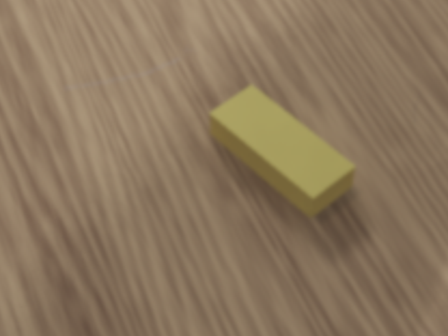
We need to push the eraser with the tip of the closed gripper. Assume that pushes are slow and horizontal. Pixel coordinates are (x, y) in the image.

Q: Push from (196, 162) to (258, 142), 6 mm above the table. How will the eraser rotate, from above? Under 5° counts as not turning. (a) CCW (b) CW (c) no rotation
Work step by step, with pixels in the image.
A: In the image, it goes mostly right.
The center of mass is at (280, 149).
The push's line passes above the center of mass.
Pushing right, above the center of mass, turns it clockwise.
Answer: b
